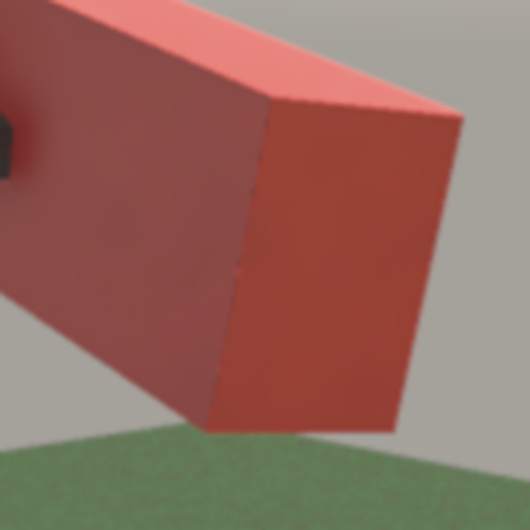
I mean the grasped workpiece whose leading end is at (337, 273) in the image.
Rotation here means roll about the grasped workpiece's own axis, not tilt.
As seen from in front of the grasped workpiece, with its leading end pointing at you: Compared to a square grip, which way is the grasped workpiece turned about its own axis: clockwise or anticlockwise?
clockwise
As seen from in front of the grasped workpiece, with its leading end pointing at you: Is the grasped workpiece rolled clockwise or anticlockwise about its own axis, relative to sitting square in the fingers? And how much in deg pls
clockwise, 5.3 deg
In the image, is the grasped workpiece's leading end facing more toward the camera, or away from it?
toward
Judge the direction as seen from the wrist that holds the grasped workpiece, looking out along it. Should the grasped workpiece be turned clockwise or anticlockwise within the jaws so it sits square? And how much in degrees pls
clockwise, 5.3 deg
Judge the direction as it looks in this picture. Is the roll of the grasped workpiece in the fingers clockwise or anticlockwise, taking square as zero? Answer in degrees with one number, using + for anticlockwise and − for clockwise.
-5.3
